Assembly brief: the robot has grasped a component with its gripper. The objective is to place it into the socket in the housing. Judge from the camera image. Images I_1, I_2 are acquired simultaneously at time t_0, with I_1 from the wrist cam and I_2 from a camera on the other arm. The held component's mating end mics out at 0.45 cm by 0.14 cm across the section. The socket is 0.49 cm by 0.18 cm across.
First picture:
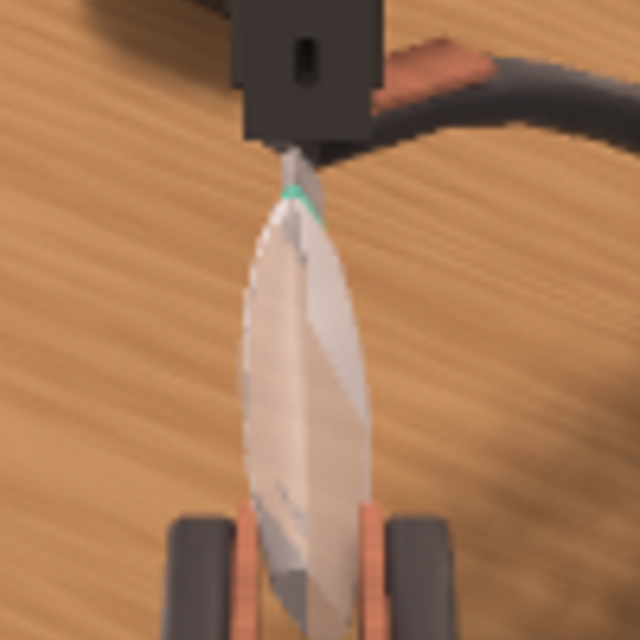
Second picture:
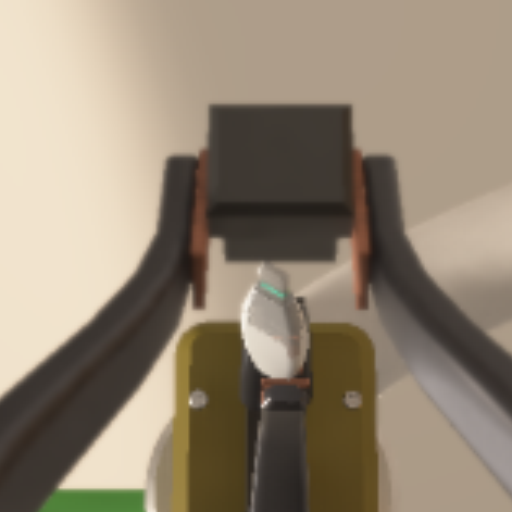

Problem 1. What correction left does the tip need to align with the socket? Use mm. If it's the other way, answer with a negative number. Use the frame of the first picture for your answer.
-0.4
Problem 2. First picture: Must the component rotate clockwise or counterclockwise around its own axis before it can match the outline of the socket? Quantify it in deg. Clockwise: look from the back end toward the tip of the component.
Clockwise, 32°
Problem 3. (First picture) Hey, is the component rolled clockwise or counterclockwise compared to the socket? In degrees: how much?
Counterclockwise, 32°
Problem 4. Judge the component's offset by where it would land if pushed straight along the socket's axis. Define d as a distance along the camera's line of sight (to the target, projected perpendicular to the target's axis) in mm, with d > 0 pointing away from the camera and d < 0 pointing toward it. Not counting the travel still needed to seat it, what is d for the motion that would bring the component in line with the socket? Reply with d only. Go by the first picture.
1.0
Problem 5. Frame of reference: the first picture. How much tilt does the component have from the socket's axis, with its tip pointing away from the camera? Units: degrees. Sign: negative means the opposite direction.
0
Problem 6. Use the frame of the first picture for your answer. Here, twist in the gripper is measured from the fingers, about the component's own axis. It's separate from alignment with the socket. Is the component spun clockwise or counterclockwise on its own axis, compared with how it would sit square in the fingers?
Counterclockwise
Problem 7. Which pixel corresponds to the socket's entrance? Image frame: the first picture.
[307, 64]
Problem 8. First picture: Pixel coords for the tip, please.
[302, 167]
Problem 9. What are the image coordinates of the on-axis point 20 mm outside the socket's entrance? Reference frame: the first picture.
[307, 161]
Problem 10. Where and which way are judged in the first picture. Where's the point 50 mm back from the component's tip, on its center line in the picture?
[307, 489]
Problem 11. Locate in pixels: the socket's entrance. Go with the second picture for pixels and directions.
[280, 220]
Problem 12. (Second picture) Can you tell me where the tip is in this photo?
[273, 269]
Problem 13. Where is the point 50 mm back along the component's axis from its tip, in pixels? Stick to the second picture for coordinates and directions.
[274, 353]
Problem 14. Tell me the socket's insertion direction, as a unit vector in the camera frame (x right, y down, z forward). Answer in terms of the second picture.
[0.00, -0.47, -0.88]
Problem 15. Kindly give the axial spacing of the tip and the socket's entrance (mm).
23.3 mm
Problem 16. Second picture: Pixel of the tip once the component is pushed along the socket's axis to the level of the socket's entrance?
[273, 218]
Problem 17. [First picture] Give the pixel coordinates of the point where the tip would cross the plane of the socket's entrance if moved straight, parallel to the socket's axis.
[302, 54]
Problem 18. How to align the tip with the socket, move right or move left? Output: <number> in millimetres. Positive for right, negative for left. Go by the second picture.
1.0
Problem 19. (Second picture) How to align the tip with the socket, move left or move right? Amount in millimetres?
Right, 1.0 mm
